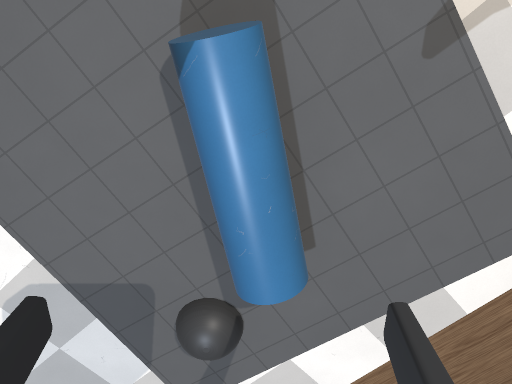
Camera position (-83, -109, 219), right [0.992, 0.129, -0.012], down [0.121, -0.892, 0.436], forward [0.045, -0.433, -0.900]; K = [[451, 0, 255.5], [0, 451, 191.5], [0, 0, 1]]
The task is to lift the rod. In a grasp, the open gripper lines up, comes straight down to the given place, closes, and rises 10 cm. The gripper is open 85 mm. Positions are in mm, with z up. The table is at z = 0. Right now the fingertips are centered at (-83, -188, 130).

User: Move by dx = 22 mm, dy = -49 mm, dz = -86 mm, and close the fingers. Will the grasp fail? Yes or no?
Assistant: Yes

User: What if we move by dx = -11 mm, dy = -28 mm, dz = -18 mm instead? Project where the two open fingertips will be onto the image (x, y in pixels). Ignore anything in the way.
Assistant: (43, 340) and (313, 345)

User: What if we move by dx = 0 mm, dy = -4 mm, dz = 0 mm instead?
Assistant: (50, 324) and (382, 330)

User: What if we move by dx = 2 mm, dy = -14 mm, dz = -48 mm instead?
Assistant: (114, 253) and (348, 257)

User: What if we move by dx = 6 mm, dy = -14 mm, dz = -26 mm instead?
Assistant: (105, 294) and (371, 299)

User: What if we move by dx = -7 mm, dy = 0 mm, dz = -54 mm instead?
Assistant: (93, 209) and (329, 213)

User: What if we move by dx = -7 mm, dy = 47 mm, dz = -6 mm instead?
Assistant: (14, 126) and (401, 131)
